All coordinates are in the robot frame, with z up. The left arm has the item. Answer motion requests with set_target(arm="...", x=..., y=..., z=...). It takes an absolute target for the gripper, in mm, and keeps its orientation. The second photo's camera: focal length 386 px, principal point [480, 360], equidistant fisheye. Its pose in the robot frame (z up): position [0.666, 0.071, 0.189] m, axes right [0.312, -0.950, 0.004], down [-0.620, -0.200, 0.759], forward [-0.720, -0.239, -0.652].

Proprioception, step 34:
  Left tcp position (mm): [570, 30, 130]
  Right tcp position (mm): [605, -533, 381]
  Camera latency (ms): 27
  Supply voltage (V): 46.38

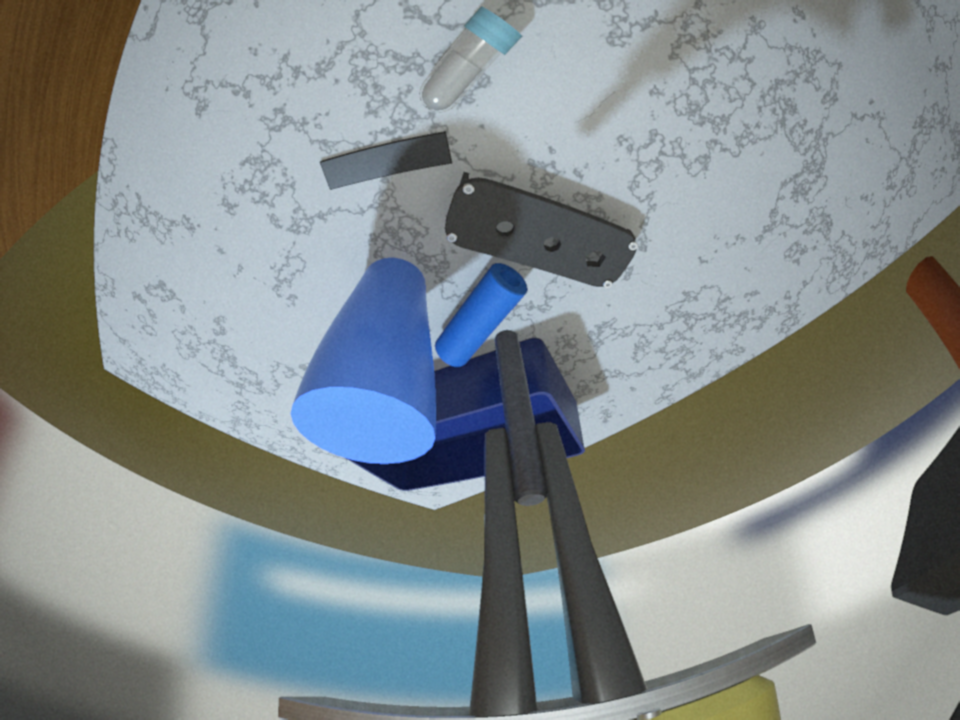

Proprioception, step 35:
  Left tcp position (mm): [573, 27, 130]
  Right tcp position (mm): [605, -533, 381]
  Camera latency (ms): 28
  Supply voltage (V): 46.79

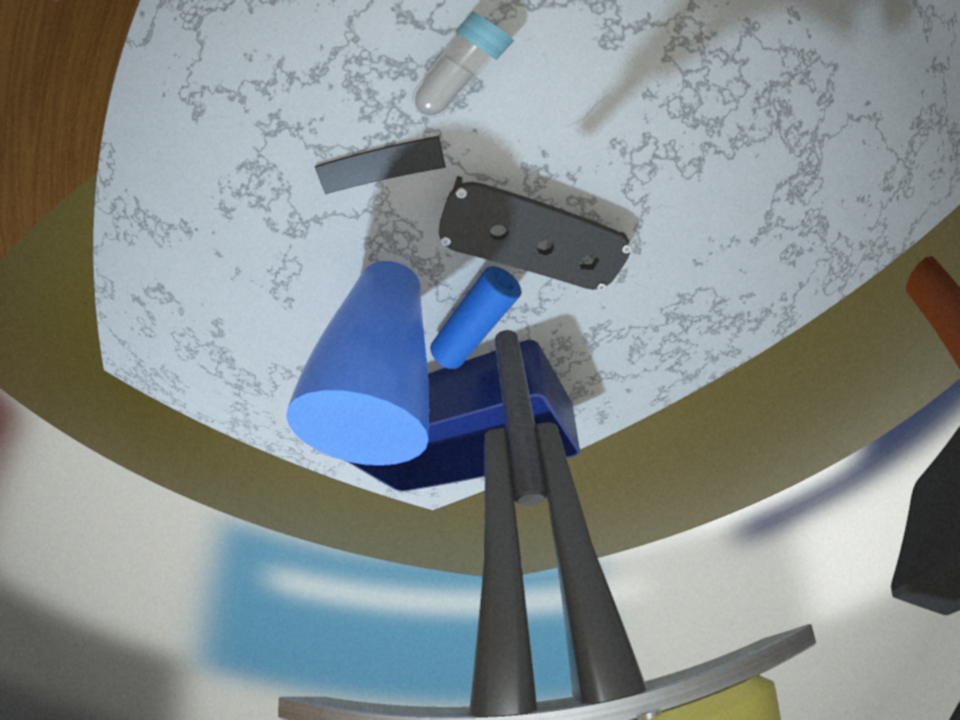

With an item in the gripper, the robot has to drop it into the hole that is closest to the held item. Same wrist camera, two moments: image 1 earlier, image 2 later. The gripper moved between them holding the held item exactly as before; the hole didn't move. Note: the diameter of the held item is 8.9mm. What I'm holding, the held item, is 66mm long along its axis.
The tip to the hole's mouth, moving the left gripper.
set_target(arm="left", x=575, y=27, z=57)

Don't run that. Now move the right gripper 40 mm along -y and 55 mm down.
set_target(arm="right", x=605, y=-573, z=326)

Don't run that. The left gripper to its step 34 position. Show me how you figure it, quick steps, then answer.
Now at [573, 27, 130]
Move by [-3, 3, 0]
x: 573 - 3 = 570
y: 27 + 3 = 30
z: 130 + 0 = 130
Final answer: set_target(arm="left", x=570, y=30, z=130)
